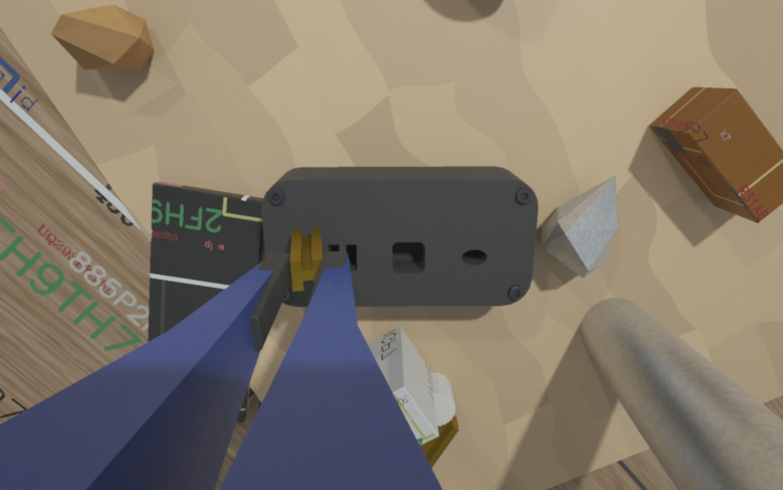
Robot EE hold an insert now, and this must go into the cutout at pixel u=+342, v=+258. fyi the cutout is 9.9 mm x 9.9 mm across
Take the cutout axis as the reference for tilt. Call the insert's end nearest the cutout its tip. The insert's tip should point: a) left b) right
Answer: b

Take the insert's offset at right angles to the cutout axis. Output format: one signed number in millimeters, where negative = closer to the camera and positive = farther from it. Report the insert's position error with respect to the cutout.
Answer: -4.1

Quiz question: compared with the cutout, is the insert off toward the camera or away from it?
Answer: Toward it

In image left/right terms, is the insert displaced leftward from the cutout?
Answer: Yes

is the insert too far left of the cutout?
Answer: yes
